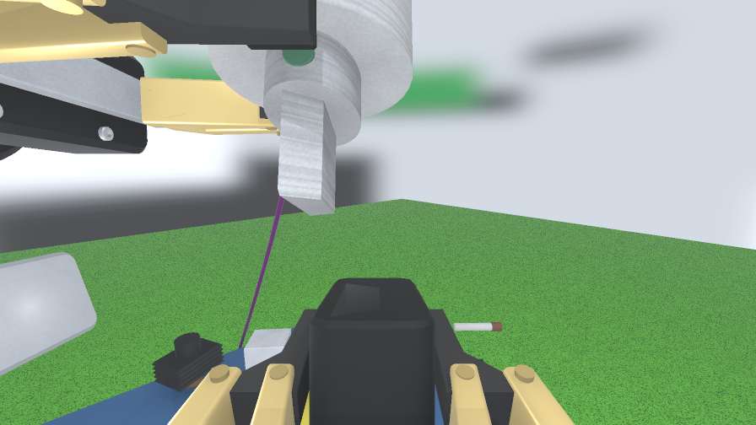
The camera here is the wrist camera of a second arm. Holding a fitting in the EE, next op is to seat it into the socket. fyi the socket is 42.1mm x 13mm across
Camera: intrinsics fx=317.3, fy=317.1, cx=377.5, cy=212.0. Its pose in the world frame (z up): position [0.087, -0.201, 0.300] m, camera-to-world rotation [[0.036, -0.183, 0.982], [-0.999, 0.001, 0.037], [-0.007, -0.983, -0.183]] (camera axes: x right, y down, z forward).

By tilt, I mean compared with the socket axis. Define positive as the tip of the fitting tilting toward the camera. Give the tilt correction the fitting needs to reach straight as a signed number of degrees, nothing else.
-7
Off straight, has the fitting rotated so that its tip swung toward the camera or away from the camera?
Toward the camera
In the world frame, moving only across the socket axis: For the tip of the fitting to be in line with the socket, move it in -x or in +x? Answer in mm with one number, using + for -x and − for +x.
-15.2
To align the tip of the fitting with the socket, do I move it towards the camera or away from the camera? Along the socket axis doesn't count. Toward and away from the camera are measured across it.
away
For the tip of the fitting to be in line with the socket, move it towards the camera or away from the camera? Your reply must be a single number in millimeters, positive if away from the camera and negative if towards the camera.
13.4
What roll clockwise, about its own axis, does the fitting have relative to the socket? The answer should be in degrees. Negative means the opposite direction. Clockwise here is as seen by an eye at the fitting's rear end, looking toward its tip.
0
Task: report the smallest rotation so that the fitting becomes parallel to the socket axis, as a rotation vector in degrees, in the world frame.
[0, -7, 0]
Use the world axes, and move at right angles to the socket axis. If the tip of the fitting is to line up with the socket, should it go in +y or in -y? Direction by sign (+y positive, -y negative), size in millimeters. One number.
-11.5
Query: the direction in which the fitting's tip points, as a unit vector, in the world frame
[-0.33, -0.01, -0.95]
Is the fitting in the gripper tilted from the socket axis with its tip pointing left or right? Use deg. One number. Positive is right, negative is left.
-1
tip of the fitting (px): (312, 207)
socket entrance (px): (359, 296)
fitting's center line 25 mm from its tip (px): (315, 122)
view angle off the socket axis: 76°
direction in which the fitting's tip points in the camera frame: [0.00, 0.99, -0.15]
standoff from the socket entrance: 28.4 mm
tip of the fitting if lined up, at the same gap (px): (359, 209)
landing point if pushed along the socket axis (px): (312, 310)
